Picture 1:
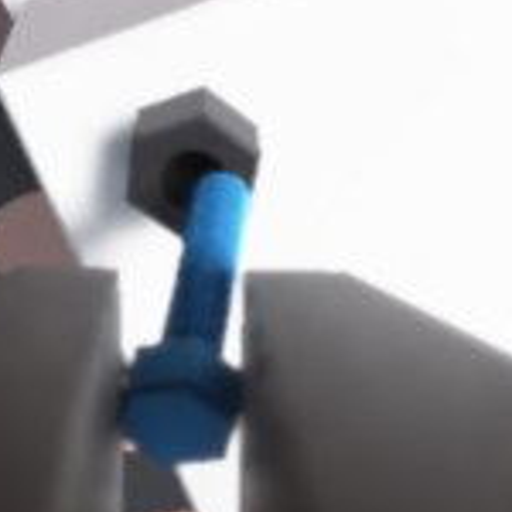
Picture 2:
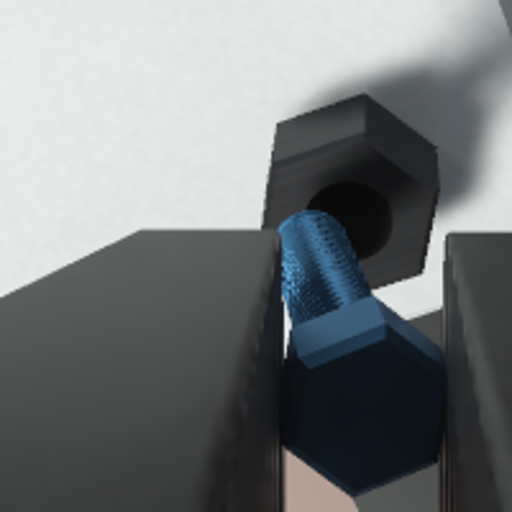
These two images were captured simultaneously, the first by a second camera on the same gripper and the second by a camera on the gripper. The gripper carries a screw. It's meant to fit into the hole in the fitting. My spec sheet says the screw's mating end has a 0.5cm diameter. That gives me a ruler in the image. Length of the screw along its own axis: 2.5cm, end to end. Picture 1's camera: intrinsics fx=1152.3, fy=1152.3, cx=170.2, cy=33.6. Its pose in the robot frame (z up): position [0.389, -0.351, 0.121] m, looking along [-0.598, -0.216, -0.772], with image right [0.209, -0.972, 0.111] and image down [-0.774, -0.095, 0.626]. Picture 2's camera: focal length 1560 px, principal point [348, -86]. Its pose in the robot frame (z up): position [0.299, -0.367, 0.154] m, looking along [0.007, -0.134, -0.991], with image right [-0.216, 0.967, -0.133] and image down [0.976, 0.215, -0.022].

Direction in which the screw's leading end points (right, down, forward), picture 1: [0.17, -0.51, 0.85]
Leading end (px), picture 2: [309, 246]

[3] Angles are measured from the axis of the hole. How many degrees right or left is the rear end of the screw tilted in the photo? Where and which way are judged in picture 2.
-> 8° right.

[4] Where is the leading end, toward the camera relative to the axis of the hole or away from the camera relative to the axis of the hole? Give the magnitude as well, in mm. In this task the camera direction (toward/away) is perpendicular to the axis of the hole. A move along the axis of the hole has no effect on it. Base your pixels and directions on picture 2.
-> Away, 0.2 mm
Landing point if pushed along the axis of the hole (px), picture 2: [311, 223]
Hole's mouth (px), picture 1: [193, 180]

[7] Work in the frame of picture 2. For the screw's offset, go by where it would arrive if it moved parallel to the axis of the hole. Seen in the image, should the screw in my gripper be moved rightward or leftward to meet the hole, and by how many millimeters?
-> Rightward, 2.4 mm
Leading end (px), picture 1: [222, 196]
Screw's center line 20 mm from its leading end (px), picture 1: [185, 376]
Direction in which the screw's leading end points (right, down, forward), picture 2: [-0.14, -0.12, 0.98]
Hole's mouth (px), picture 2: [348, 222]
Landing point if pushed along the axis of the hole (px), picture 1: [221, 179]
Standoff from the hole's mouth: 3.0 mm
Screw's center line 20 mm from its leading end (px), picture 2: [356, 375]
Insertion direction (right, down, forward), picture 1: [0.01, -0.35, 0.94]

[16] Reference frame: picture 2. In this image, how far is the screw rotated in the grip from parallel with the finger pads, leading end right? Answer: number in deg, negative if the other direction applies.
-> -9

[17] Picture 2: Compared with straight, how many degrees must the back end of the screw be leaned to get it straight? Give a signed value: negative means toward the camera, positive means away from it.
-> +11°

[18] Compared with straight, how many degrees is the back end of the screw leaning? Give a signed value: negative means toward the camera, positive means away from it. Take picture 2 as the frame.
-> -11°

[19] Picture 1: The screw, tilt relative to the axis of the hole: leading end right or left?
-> Right

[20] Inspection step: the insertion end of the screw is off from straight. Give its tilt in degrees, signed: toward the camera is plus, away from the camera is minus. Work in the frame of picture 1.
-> 10°

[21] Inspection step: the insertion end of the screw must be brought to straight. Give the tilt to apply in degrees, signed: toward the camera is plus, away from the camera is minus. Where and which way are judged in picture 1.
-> -10°
